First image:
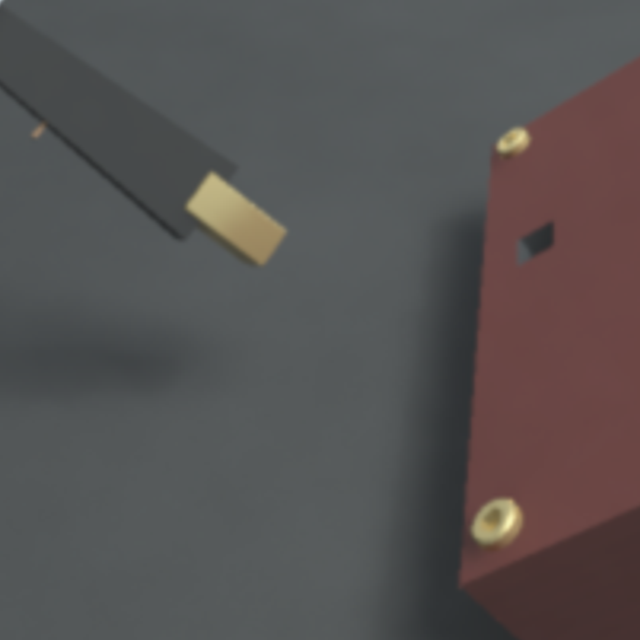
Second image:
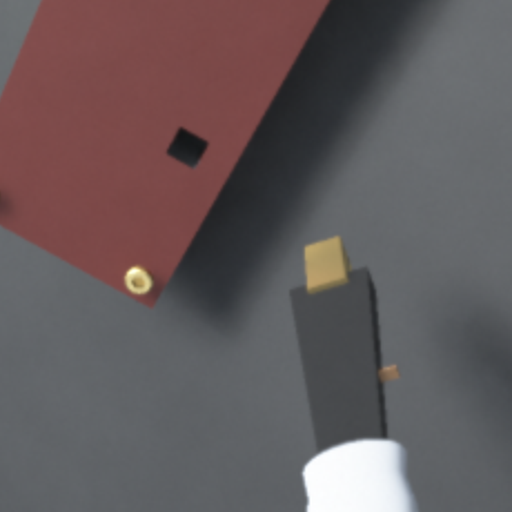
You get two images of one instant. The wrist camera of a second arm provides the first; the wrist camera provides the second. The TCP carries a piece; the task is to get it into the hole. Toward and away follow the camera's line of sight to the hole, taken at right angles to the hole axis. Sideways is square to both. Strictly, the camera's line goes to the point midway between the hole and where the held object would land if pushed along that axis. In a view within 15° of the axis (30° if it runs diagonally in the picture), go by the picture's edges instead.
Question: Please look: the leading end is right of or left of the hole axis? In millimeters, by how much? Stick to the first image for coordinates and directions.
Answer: 30.0 mm left
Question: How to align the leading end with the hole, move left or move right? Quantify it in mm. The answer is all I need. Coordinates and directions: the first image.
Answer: 30.0 mm right
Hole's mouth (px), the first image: (535, 242)
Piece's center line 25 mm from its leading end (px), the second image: (338, 339)
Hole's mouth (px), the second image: (187, 148)
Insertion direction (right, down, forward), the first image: [0.59, 0.69, 0.41]
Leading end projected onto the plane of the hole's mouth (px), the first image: (375, 357)
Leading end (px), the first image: (266, 248)
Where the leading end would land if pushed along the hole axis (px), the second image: (335, 196)
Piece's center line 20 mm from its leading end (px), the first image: (159, 166)
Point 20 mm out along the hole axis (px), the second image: (163, 187)
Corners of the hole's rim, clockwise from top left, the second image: (179, 126), (210, 142), (194, 169), (165, 153)
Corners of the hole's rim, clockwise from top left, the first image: (517, 240), (554, 219), (554, 245), (516, 266)
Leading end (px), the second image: (328, 256)
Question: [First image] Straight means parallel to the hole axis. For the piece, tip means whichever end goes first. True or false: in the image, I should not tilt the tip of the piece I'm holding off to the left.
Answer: False
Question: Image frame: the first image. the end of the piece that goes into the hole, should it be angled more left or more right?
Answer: left
